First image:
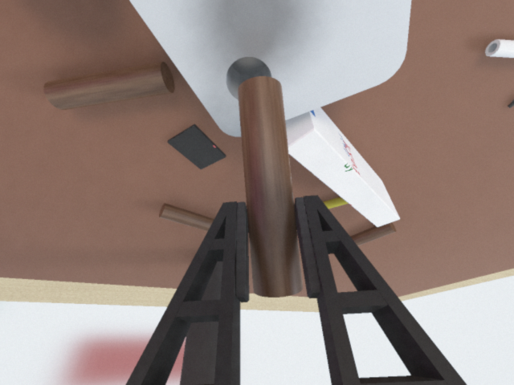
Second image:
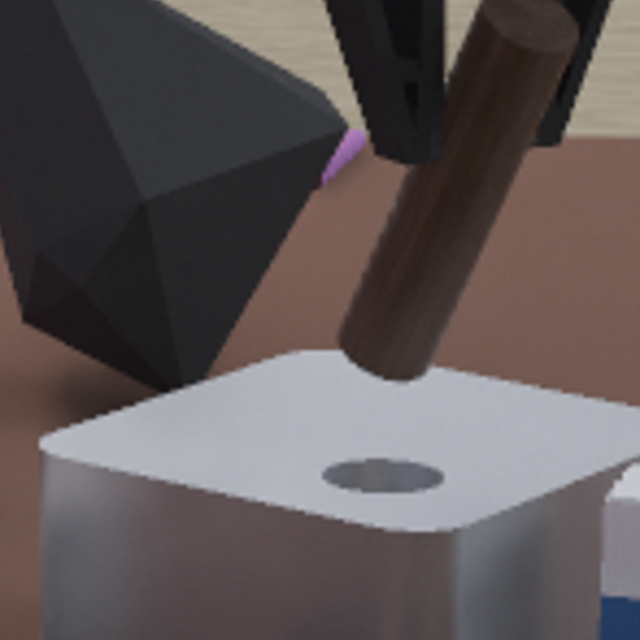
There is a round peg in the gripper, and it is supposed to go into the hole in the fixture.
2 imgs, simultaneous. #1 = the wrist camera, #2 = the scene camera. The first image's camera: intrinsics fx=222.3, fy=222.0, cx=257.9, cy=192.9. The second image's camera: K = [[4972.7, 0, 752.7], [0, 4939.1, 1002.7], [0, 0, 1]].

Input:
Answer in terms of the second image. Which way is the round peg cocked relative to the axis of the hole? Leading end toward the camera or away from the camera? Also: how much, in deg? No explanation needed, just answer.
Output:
away, 24.1 degrees
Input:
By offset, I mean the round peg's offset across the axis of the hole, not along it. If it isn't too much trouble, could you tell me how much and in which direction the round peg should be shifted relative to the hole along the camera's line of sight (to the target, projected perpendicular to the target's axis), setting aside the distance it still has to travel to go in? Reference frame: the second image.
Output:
6.5 mm toward the camera
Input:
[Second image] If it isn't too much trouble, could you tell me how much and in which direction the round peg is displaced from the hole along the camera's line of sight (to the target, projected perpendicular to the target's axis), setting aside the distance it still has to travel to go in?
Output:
6.5 mm away from the camera
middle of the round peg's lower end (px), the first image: x=259, y=90
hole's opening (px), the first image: x=249, y=81
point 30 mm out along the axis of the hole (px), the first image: x=250, y=133
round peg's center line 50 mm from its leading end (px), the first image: x=274, y=255
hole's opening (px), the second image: x=383, y=476
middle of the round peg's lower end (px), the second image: x=383, y=348
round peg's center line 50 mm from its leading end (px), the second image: x=506, y=70
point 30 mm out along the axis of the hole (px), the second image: x=387, y=265
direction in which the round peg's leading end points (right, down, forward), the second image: [-0.37, 0.65, 0.66]
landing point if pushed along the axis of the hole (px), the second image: x=381, y=463
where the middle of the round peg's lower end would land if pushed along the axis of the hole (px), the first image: x=257, y=65
